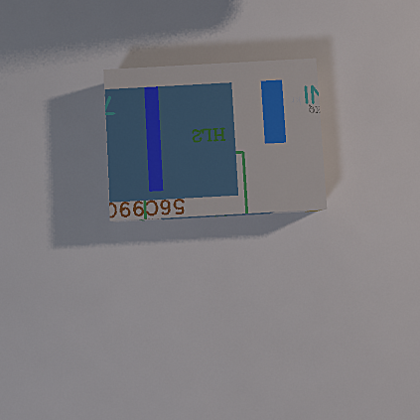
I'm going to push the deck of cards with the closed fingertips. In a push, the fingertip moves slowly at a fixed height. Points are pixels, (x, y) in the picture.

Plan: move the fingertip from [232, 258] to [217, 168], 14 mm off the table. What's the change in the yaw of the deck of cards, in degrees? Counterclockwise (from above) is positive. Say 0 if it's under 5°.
0
